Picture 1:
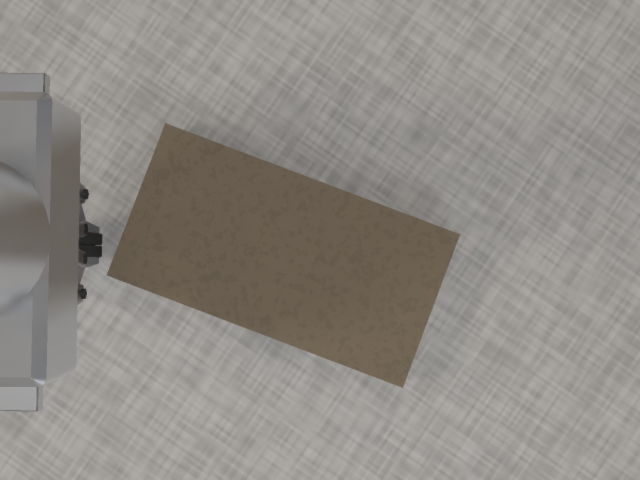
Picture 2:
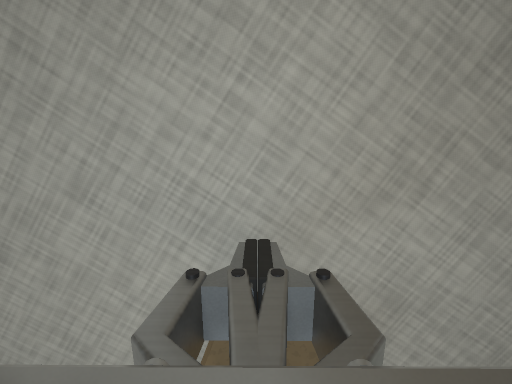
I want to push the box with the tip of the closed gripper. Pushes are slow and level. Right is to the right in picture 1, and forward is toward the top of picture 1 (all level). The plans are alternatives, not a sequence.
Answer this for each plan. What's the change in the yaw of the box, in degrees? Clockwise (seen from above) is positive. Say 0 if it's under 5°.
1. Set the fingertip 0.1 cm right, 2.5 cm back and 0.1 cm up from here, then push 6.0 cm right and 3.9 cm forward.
22
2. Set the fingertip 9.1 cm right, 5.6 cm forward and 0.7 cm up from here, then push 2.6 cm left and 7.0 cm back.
-42
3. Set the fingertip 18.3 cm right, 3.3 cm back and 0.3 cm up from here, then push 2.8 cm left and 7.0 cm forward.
-32
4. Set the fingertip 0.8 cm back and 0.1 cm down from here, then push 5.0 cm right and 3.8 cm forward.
20
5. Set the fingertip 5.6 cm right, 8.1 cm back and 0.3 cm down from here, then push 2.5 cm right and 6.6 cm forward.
14
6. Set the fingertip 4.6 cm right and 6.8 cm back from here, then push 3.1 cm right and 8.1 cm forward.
36
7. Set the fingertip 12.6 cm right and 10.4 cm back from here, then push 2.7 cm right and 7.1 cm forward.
-25
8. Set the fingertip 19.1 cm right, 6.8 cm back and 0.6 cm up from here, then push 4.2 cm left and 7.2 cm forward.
-21
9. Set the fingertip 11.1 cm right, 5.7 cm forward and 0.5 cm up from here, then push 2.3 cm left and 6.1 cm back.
-23
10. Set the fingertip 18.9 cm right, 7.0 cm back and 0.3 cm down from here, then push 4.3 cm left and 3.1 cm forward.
0
